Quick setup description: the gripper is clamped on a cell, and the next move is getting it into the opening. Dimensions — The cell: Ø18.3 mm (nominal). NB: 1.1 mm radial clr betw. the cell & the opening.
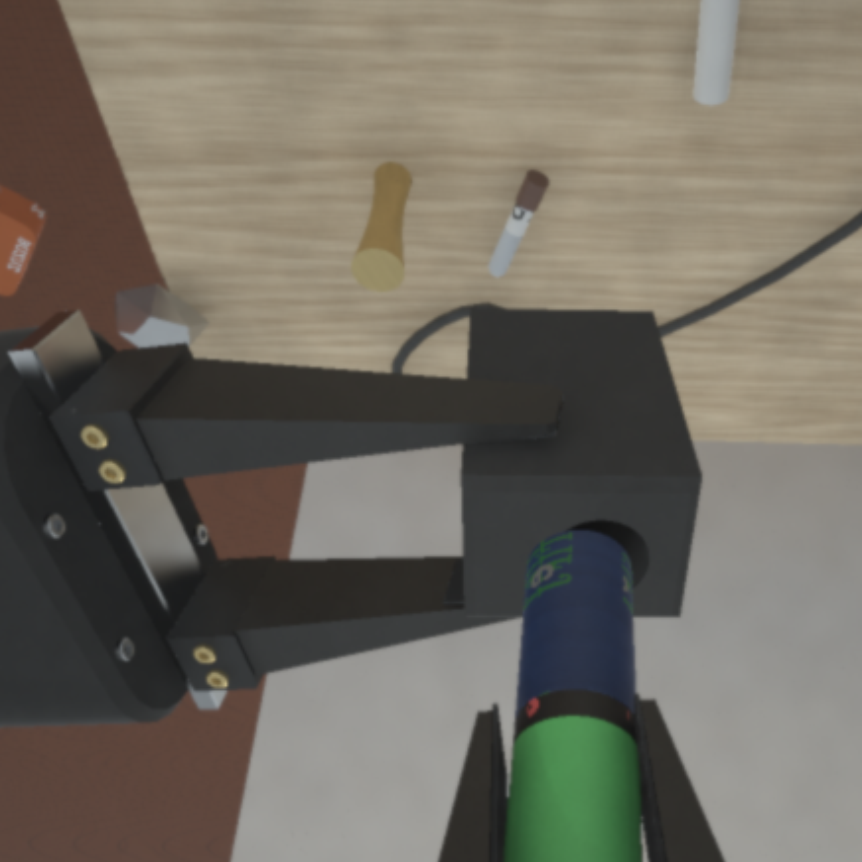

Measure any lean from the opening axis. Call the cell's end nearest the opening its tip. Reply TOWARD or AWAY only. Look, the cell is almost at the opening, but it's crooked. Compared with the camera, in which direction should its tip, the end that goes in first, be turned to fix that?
AWAY
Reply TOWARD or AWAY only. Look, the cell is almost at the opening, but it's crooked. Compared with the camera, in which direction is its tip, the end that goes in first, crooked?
TOWARD
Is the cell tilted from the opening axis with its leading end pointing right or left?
Right
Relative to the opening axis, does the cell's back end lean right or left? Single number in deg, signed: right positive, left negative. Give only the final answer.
-5
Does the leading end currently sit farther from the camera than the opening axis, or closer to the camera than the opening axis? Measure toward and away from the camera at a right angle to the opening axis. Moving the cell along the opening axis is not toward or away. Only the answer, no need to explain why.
Closer
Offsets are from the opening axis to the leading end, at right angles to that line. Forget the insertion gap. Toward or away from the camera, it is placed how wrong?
Too much toward the camera
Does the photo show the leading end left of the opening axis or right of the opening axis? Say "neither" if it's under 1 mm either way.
Left
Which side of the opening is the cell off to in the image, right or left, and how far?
Left, 4 mm
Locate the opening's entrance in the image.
(598, 562)
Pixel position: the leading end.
(579, 568)
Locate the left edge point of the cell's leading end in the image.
(527, 572)
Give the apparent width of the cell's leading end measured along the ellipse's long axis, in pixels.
104 px
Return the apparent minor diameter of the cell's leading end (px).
77 px
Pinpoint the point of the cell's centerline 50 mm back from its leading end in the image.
(574, 814)
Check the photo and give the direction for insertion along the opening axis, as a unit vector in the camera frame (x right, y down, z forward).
[-0.03, -0.63, 0.78]
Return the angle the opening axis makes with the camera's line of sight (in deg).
38 degrees
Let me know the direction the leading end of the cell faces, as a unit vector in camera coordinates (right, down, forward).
[0.04, -0.68, 0.73]
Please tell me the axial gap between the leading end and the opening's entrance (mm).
19 mm
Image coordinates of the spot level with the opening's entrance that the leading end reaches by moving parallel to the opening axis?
(572, 508)
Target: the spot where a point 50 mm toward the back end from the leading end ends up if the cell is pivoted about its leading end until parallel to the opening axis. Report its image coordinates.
(602, 800)
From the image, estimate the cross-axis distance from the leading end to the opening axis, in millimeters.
14 mm
